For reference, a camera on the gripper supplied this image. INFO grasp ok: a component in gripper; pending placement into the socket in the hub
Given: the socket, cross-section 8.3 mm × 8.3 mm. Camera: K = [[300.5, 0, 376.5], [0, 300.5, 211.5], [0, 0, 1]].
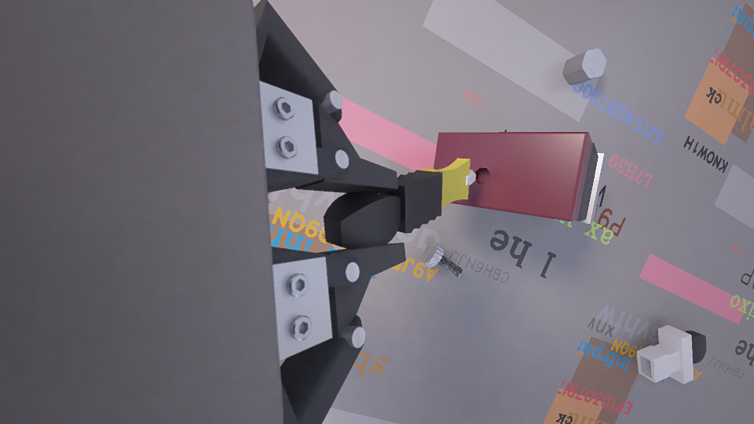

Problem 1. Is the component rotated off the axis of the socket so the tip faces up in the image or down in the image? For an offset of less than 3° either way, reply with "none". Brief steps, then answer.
Tip at [468, 176]
50 mm back along its center line: [411, 199]
If it were straight, that would be at [414, 163]
The difference has a component of 35.8 px down in the image
At about 2.8 px/mm, that's 35.8 / 2.8 = 12.8 mm
Its tail end leans asin(12.8 / 50) = 15° that way, so its tip points up in the image
So: Up

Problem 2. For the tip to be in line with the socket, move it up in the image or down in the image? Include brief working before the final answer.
Tip at [468, 176], socket at [482, 175]
Gap along the axis ≈ 13.4 mm
Pushed straight in, it lands at [478, 179]
Its miss has a component of 3.8 px down in the image
Scale that way ≈ 1.97 px/mm
Offset = 3.8 / 1.97 = 1.9 mm
So: Up

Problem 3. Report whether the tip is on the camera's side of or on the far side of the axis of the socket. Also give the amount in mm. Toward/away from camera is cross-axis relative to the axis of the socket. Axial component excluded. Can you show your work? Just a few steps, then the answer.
Tip at [468, 176], socket at [482, 175]
Gap along the axis ≈ 13.4 mm
Pushed straight in, it lands at [478, 179]
Its miss has a component of 2.4 px away from the camera
Scale that way ≈ 1.89 px/mm
Offset = 2.4 / 1.89 = 1.3 mm
So: Far side, 1.3 mm

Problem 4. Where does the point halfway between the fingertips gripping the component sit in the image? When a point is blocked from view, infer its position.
[386, 217]

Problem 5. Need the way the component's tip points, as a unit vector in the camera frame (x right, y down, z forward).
[0.64, -0.25, 0.73]

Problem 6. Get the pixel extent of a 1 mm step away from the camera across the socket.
1.9

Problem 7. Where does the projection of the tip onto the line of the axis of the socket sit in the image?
[472, 173]
